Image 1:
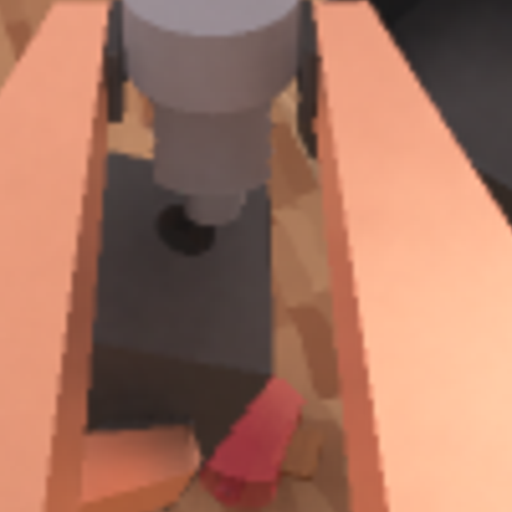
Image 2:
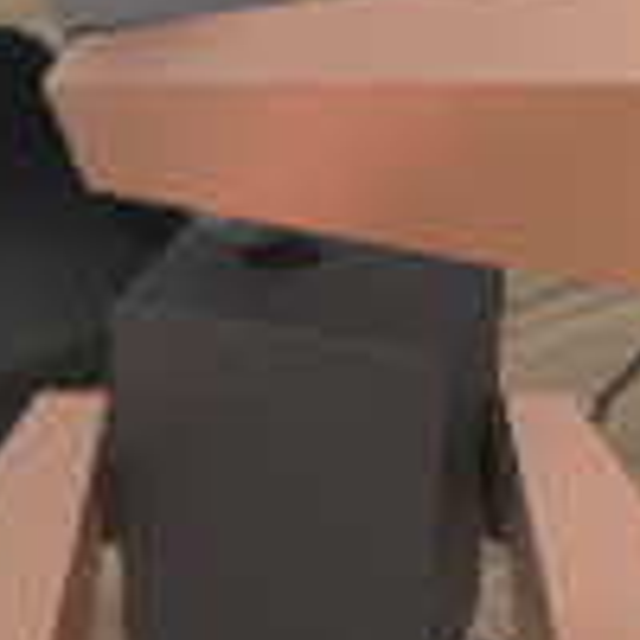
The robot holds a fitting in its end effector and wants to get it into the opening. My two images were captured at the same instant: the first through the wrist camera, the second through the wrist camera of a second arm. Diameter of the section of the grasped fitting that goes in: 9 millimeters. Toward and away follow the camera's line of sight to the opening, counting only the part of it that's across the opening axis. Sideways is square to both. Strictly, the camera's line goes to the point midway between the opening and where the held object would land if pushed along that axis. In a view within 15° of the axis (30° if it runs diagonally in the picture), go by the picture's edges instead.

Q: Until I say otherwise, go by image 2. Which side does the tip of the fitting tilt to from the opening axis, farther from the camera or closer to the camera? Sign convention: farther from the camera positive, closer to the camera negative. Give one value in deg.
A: 14
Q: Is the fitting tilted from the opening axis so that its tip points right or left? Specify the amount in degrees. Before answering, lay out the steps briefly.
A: Tip at [256, 221]
20 mm back along its center line: [204, 78]
If it were straight, that would be at [258, 52]
The difference has a component of 53.0 px left
At about 9.34 px/mm, that's 53.0 / 9.34 = 5.7 mm
Its rear end leans asin(5.7 / 20) = 17° that way, so its tip points right
So: 17° right
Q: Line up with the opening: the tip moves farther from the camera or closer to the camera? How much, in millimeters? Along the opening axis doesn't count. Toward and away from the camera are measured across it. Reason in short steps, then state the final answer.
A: Image 2: tip at [256, 221], opening at [279, 253]
Image 1: tip at [212, 207], opening at [186, 229]
Let g be the gap along the axis, d the offset away from image 2's camera, and s the offset to the right in image 2
s ≈ -2.6 mm
In image 2 it looks 3.5 mm out along the axis: 0.91 g + 0.42 d = 3.5
In image 1 it looks 2.0 mm across the axis (right is positive): 0.77 d + 0.64 s = 2.0
Solving: g = 1.6 mm, d = 4.8 mm
So: 4.8 mm closer
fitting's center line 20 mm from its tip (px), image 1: [211, 105]
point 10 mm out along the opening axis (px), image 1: [206, 192]
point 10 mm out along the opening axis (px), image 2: [280, 169]
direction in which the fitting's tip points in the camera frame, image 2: [0.26, 0.81, 0.53]
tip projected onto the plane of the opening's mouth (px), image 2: [256, 235]
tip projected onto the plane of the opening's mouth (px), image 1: [209, 213]
